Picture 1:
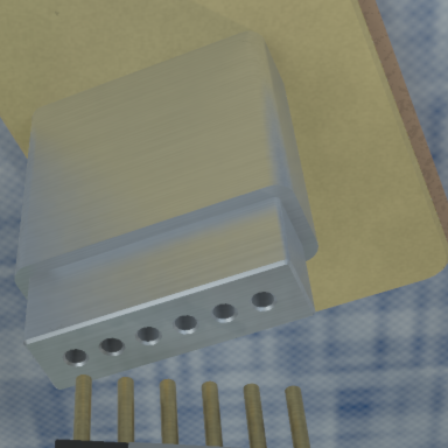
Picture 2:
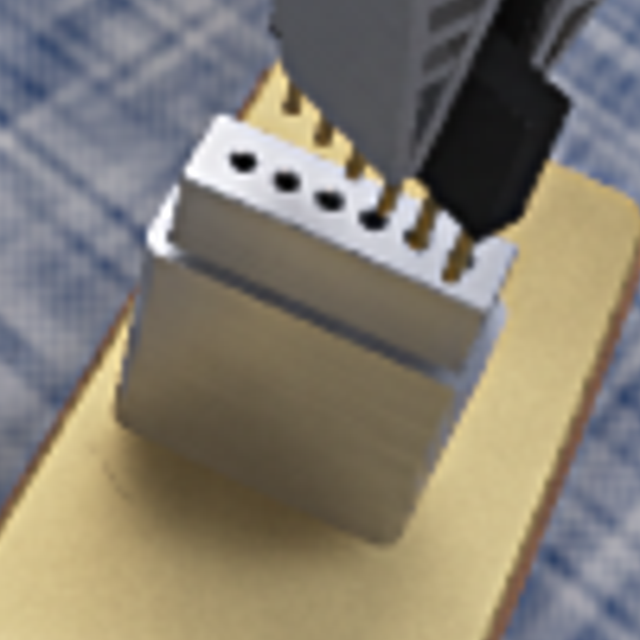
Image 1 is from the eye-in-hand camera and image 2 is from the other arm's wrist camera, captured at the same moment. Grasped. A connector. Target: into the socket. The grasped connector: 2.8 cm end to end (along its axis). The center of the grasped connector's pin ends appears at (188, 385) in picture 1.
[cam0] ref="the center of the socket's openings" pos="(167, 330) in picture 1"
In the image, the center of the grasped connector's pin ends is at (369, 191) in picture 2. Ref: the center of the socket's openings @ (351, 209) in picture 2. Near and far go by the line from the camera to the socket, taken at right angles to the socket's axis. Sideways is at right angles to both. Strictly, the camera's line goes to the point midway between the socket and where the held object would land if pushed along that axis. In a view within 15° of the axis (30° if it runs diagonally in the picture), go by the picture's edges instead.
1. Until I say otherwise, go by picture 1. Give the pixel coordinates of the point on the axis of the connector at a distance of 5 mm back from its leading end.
(190, 419)

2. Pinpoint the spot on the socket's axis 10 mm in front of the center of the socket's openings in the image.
(170, 394)

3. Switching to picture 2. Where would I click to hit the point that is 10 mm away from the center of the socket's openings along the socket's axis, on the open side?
(372, 149)

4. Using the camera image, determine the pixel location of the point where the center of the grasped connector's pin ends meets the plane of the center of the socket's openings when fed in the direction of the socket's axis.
(354, 232)

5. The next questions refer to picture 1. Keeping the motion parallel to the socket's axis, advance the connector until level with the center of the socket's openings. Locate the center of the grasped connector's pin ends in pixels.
(185, 340)

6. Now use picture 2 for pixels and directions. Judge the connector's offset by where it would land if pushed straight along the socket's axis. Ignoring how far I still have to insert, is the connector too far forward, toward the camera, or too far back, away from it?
It's too far forward.

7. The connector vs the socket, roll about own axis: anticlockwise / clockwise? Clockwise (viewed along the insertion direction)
clockwise

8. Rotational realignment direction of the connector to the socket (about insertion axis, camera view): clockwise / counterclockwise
counterclockwise
